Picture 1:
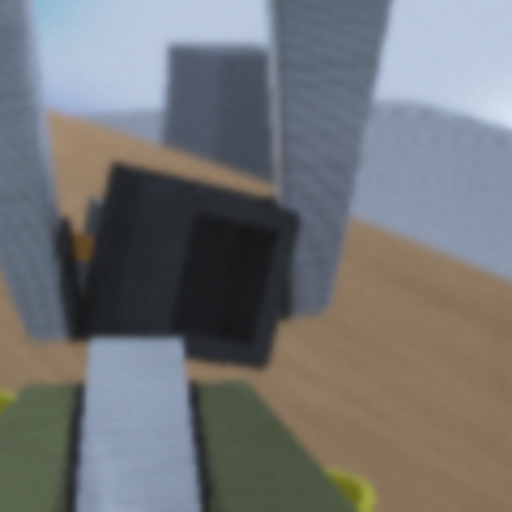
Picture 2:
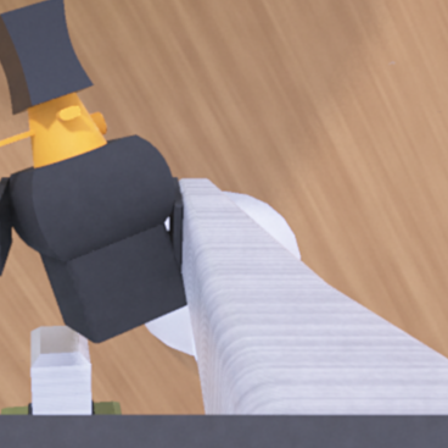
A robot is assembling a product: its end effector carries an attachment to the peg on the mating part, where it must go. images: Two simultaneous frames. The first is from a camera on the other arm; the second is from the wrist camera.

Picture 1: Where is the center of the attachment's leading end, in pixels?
[224, 279]
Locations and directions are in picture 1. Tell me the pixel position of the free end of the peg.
[136, 387]
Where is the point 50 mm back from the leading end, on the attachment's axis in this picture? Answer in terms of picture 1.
[117, 252]
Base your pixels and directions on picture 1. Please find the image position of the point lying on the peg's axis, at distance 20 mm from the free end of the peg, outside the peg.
[136, 328]
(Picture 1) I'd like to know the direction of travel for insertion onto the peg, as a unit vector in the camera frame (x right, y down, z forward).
[0.10, 0.49, -0.87]
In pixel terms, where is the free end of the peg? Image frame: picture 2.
[59, 339]
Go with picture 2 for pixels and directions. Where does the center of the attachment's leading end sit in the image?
[125, 314]
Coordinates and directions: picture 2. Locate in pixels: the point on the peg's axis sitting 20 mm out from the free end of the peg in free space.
[56, 242]
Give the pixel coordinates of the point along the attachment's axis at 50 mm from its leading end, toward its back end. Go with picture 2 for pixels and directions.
[32, 46]
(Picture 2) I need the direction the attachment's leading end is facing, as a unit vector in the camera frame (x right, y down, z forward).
[0.32, 0.94, 0.11]
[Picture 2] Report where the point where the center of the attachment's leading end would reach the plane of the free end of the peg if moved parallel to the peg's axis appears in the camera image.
[125, 364]
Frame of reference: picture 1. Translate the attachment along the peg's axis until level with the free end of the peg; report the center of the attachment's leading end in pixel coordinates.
[231, 306]
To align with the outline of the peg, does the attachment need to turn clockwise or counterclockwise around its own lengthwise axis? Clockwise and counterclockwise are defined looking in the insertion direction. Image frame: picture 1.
clockwise
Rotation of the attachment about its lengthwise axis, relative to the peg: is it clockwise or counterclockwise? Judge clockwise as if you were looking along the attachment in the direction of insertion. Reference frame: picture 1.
counterclockwise
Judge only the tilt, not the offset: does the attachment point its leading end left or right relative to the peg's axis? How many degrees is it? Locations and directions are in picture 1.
right, 18.8 degrees
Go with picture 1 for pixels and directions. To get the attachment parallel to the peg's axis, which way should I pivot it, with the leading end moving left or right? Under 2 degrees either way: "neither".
left
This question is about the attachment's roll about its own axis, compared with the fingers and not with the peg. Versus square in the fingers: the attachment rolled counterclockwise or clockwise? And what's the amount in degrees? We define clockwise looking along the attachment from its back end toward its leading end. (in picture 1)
counterclockwise, 18.6 degrees
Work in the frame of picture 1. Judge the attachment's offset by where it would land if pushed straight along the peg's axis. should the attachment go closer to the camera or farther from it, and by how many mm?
farther from the camera, 9.6 mm
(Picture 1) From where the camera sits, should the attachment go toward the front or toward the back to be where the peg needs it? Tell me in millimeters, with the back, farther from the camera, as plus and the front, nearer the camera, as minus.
+9.6 mm
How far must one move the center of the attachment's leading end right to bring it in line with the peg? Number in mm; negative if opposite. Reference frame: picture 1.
-12.9
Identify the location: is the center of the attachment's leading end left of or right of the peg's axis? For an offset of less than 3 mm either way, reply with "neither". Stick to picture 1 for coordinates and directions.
right
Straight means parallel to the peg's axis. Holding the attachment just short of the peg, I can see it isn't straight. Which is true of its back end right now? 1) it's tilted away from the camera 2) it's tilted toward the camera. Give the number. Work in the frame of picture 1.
1
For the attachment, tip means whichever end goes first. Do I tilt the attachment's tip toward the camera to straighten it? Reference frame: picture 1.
No.
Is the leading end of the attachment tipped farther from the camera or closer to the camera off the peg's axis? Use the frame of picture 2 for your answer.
closer
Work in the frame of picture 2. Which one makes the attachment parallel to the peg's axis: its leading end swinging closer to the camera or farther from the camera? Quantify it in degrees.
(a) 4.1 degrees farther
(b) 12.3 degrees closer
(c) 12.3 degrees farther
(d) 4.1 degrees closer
c
